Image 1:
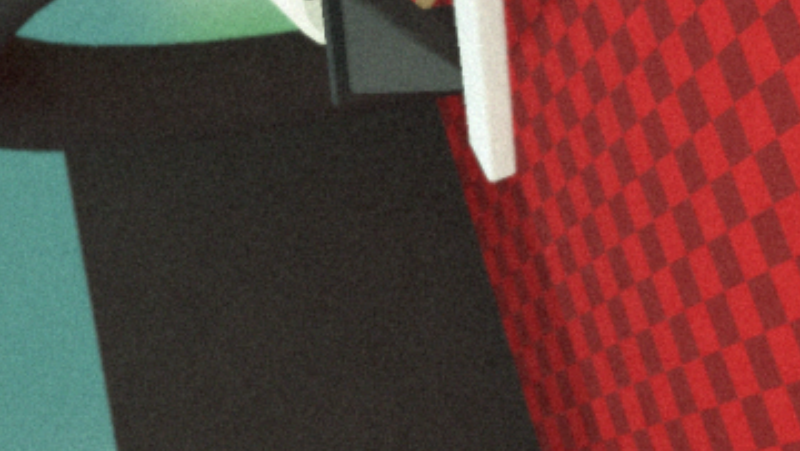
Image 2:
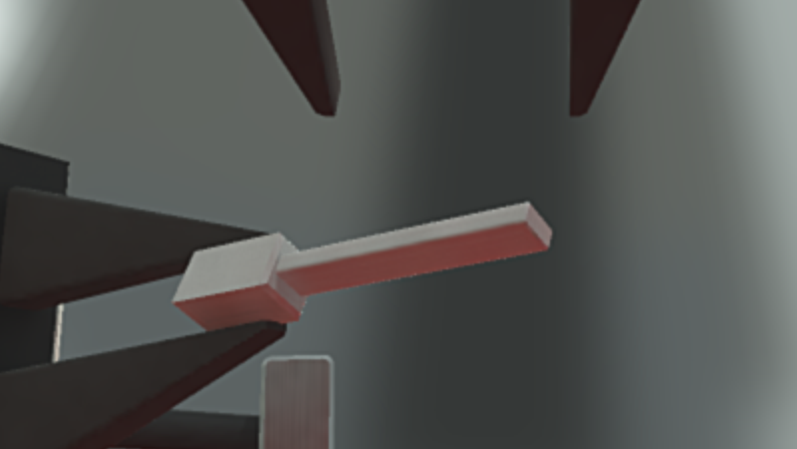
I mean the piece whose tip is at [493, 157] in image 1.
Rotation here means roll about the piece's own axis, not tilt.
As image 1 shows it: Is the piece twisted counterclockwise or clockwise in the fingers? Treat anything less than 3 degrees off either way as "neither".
counterclockwise
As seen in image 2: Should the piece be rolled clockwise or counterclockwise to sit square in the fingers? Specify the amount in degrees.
counterclockwise, 25 degrees
